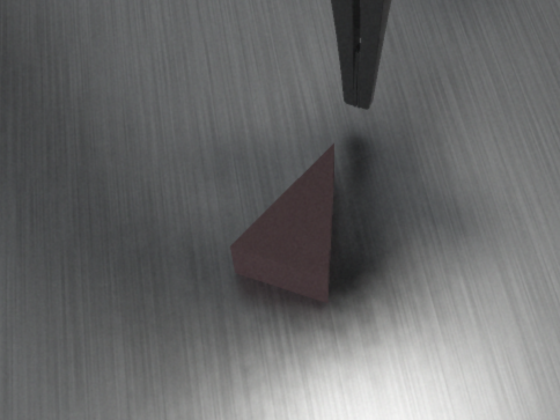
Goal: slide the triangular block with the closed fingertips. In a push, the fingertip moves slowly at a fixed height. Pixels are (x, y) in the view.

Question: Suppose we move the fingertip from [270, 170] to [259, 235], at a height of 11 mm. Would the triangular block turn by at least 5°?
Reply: Yes.
